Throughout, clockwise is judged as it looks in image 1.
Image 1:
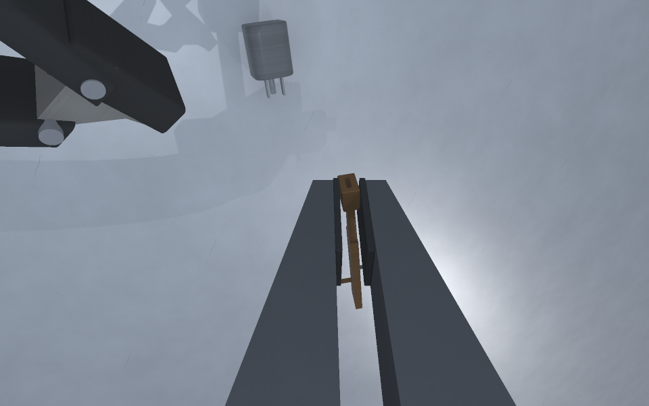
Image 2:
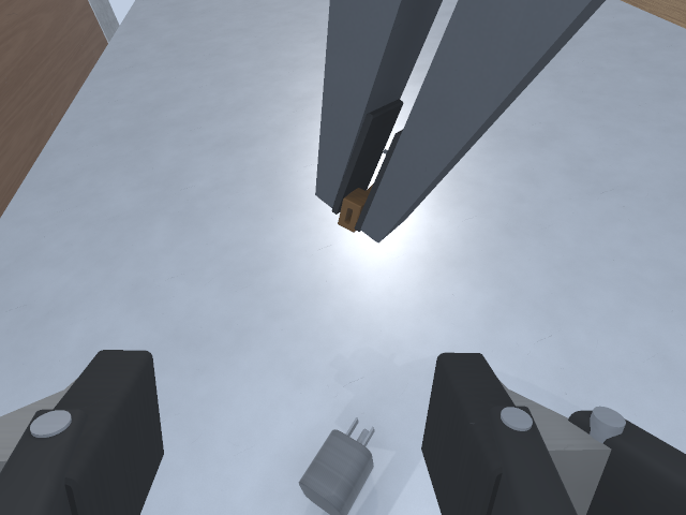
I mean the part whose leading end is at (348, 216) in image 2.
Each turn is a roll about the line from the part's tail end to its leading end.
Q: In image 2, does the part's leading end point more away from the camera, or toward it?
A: toward

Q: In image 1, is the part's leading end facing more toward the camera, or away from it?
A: toward

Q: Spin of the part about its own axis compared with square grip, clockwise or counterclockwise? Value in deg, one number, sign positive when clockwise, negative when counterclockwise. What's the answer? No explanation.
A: -8

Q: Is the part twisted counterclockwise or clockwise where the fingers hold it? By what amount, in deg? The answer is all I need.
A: counterclockwise, 8°
